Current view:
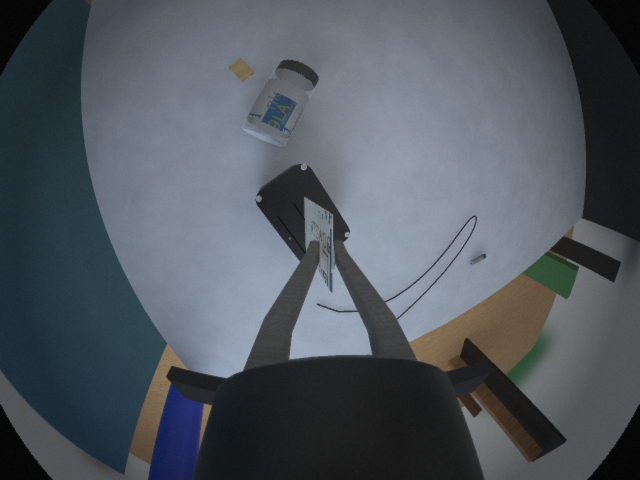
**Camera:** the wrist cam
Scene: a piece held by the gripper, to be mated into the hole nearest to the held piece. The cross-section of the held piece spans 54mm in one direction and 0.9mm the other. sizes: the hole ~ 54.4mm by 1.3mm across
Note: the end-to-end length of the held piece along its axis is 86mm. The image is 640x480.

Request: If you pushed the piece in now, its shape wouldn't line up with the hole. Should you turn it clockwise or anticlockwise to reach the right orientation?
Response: Turn it anticlockwise.
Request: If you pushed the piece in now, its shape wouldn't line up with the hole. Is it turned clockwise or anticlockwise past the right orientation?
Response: It's turned clockwise past it.
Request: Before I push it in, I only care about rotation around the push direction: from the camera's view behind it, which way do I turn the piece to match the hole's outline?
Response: Counterclockwise
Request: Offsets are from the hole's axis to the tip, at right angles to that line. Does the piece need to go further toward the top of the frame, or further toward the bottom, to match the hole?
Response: Further toward the bottom
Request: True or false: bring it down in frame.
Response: True
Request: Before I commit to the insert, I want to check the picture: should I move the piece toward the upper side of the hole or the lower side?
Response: Move it toward the lower side in the picture.
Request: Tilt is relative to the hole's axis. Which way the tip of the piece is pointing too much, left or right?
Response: It points too much to the left.
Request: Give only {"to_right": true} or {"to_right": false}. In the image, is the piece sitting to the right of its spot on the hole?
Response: {"to_right": false}
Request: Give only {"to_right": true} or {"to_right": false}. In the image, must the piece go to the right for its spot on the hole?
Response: {"to_right": true}
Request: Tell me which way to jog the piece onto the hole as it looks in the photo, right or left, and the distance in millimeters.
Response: Right, 4.8 millimeters
